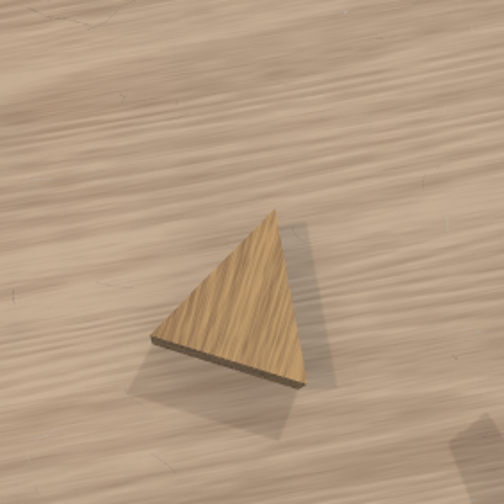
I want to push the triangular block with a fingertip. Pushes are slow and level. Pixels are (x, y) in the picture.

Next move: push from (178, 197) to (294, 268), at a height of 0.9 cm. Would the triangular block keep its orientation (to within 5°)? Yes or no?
No

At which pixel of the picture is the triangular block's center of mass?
(241, 314)

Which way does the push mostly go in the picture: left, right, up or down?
right
